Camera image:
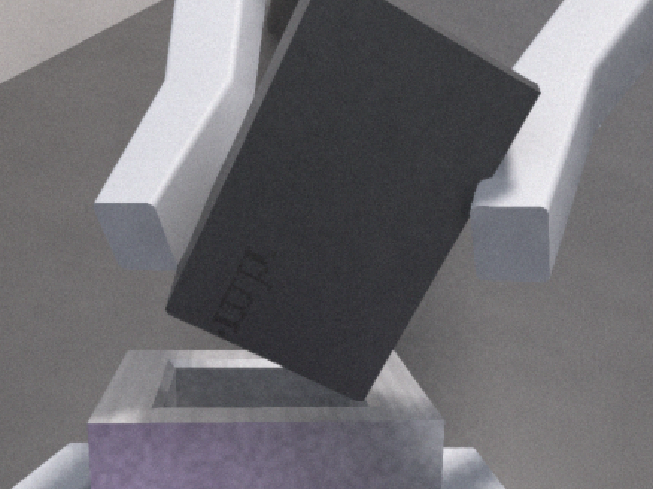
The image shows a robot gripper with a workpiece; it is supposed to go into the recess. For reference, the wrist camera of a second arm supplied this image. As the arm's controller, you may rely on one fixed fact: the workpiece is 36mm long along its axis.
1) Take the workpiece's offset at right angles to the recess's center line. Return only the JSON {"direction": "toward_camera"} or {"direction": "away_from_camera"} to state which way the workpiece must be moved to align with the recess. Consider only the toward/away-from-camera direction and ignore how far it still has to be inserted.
{"direction": "away_from_camera"}
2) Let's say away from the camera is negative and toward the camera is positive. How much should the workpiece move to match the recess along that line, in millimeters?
-10.5 mm
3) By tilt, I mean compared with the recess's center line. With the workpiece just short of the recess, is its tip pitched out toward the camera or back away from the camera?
Back away from the camera
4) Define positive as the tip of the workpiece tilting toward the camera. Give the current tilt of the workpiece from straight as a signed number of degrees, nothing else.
-9
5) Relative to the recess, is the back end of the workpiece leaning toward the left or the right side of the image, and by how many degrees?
Toward the right side, 26 degrees
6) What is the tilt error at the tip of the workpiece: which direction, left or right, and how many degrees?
Left, 26°
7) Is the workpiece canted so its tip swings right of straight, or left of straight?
Left
